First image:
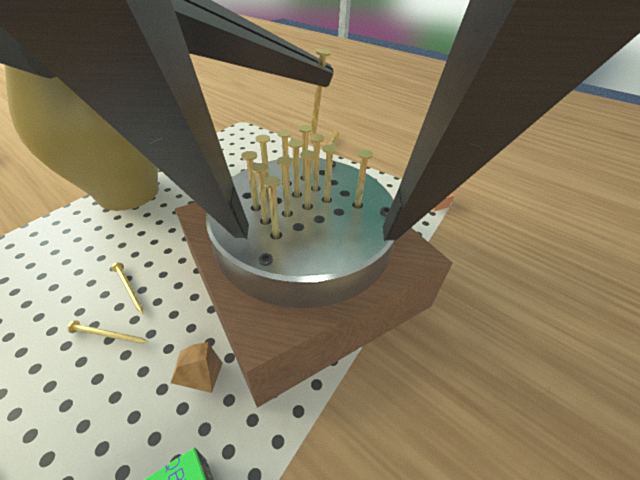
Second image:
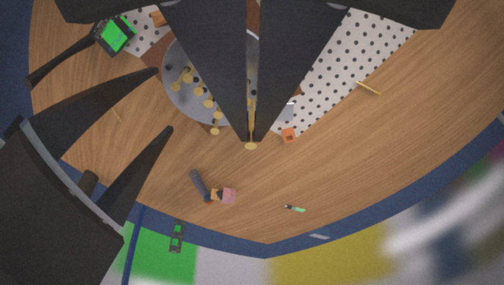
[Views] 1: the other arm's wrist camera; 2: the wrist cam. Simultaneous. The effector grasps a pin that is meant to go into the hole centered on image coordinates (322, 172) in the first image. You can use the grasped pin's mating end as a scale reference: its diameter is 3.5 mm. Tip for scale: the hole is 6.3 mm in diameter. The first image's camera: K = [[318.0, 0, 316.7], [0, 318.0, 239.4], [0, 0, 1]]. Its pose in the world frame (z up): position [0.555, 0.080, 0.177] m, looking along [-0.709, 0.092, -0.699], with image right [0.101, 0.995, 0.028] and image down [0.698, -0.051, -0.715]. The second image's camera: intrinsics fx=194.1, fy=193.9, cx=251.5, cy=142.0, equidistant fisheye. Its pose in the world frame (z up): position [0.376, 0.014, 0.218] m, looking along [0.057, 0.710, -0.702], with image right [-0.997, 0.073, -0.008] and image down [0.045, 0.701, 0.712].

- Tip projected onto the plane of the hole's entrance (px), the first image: (311, 173)
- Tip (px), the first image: (311, 144)

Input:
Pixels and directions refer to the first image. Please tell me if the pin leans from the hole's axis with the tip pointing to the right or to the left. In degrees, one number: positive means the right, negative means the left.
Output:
-5.7

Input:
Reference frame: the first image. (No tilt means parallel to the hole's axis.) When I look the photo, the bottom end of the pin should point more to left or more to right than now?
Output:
right
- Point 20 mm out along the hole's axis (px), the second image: (254, 104)
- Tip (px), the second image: (252, 97)
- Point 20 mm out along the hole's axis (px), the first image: (323, 143)
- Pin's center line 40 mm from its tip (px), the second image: (251, 135)
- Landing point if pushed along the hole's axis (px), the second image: (252, 85)
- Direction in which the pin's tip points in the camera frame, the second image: [0.03, -0.78, 0.63]
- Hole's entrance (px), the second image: (254, 92)

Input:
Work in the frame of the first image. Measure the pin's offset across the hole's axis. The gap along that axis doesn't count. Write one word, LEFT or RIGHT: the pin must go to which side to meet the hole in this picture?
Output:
RIGHT
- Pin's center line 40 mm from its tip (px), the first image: (320, 71)
